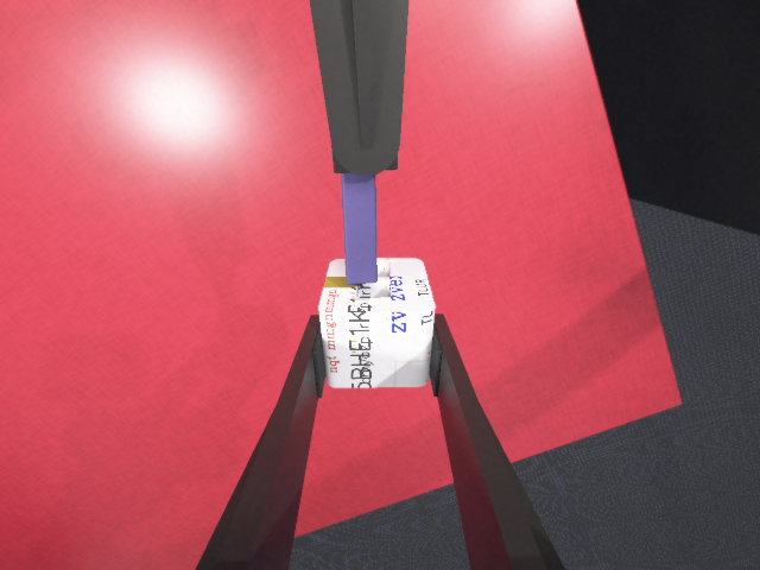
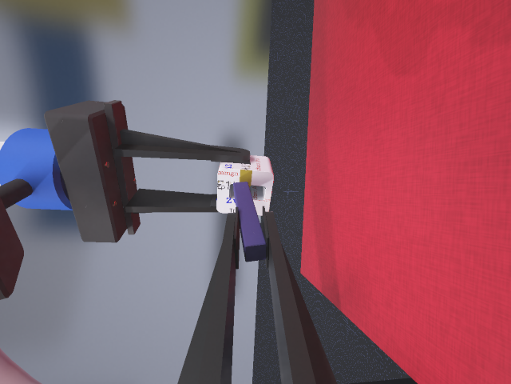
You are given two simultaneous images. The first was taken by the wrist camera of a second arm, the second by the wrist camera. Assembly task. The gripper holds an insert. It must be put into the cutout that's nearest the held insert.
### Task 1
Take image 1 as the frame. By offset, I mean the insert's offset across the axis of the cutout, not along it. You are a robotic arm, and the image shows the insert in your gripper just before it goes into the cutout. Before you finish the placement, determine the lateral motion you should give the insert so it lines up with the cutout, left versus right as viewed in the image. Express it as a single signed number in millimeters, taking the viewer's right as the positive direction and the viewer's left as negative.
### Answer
+4.9 mm
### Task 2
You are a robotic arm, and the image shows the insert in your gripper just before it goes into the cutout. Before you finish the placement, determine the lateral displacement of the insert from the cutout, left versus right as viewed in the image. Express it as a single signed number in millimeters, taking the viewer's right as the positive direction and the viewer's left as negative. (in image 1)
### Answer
-4.9 mm
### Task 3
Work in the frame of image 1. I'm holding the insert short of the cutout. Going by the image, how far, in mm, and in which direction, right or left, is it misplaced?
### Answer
4.9 mm, left
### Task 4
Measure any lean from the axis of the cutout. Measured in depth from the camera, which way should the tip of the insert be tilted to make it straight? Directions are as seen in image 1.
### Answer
Away from the camera
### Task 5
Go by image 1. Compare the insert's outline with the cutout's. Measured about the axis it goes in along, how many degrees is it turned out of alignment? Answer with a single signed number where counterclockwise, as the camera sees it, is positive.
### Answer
+6.9 degrees
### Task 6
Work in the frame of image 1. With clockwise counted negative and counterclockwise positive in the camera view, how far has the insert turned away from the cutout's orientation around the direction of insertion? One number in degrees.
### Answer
+6.9°
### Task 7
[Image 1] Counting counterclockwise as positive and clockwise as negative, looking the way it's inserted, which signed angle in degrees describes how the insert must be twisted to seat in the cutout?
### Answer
-6.9°
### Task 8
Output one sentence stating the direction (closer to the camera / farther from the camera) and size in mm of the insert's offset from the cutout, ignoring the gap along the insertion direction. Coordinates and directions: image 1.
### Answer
The insert is 2.4 mm farther from the camera.
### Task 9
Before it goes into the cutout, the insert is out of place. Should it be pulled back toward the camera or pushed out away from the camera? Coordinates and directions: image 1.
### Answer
Pulled back
